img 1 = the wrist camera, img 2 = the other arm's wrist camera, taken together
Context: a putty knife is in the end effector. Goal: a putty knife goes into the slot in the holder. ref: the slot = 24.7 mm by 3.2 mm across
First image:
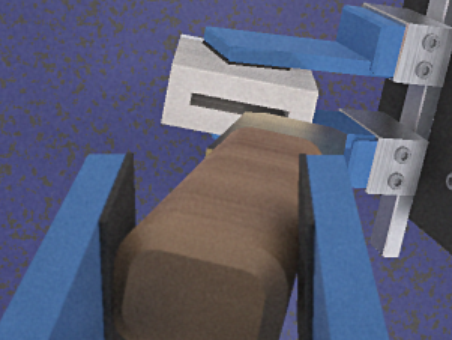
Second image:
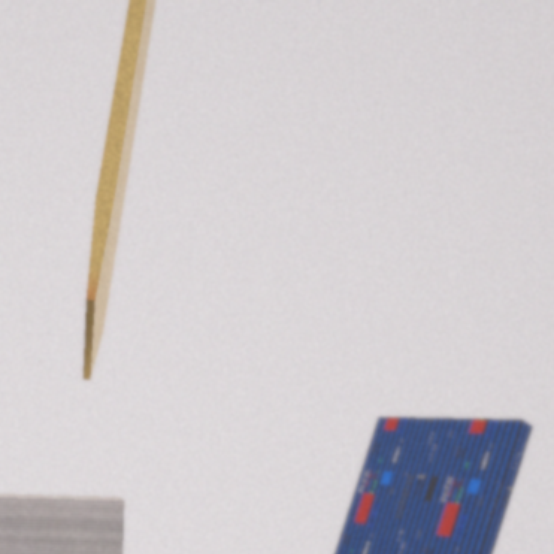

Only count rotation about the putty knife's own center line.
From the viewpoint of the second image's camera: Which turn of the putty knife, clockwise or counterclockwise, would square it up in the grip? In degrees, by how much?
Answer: 11.1° clockwise
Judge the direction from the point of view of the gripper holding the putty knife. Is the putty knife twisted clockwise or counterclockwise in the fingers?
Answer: clockwise
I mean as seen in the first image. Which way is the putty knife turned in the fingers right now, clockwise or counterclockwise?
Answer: clockwise
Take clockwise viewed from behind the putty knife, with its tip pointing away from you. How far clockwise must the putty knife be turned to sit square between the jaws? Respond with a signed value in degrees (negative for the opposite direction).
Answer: -11.1
